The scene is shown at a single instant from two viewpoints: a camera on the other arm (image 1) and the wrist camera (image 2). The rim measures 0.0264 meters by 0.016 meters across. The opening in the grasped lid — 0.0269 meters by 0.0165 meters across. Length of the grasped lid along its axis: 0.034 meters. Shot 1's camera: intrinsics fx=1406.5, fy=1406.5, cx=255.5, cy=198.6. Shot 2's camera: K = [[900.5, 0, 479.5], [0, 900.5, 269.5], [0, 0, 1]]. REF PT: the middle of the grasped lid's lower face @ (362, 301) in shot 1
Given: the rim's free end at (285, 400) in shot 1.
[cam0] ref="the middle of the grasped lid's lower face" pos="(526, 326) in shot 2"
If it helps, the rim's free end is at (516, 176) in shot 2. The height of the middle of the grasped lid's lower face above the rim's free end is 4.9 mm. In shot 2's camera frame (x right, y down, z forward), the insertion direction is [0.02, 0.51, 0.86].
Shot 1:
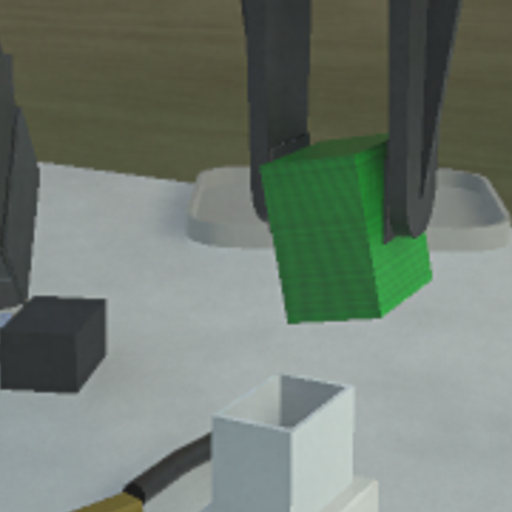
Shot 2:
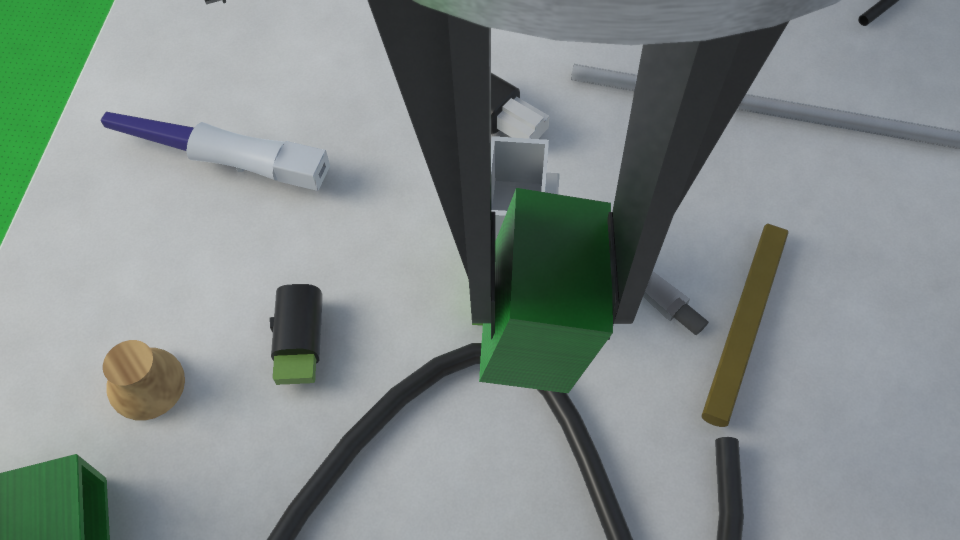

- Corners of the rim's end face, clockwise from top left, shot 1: (212, 415), (279, 370), (354, 385), (292, 433)
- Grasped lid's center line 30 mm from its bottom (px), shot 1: (339, 165)
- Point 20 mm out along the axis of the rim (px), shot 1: (287, 296)
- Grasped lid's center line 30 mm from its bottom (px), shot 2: (558, 266)
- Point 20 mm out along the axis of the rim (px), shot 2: (517, 129)
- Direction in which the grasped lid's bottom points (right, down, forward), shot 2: [-0.18, 0.48, 0.86]
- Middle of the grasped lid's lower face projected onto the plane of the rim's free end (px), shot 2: (525, 335)
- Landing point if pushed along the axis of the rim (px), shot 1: (361, 323)
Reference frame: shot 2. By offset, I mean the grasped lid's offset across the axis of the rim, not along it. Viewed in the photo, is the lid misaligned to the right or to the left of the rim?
Right
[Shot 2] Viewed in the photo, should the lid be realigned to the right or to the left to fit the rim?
Left
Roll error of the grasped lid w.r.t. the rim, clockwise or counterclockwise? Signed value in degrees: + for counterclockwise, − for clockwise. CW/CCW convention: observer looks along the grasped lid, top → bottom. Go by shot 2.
2
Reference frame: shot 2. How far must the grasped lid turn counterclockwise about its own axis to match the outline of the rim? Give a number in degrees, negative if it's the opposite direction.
-2
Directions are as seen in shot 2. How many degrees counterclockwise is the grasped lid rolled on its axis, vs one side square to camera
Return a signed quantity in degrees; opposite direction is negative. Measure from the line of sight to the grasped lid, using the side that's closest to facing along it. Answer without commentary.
23
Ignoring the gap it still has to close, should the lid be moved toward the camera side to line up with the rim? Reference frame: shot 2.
No
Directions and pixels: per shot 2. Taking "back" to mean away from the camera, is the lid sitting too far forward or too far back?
too far forward
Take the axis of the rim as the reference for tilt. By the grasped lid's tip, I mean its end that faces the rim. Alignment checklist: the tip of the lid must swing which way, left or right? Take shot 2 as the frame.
right
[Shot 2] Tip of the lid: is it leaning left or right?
Left.
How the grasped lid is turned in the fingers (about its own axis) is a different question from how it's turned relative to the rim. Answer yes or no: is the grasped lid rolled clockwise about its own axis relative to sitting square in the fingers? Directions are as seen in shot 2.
Yes
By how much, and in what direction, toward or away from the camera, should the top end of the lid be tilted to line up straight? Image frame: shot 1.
5° toward the camera
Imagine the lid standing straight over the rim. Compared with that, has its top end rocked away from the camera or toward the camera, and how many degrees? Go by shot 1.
Away from the camera, 5 degrees.
